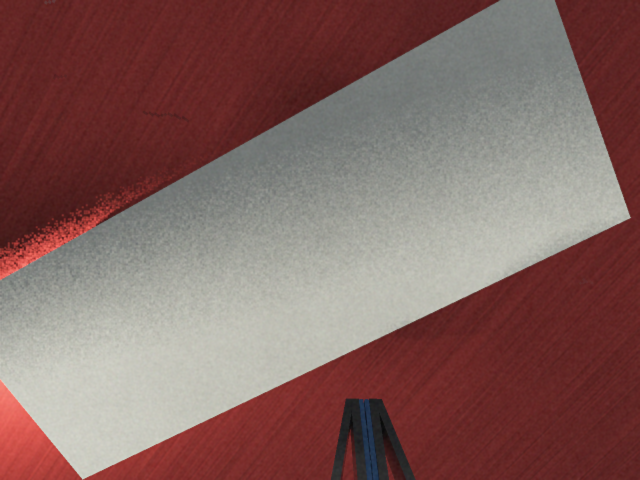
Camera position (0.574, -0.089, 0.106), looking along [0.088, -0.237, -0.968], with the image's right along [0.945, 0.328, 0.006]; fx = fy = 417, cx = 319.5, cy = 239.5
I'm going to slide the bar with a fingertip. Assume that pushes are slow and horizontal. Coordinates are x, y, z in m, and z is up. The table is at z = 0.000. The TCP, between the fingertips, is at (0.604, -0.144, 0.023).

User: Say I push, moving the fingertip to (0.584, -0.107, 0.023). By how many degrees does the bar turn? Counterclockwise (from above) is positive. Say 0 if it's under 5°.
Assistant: 19
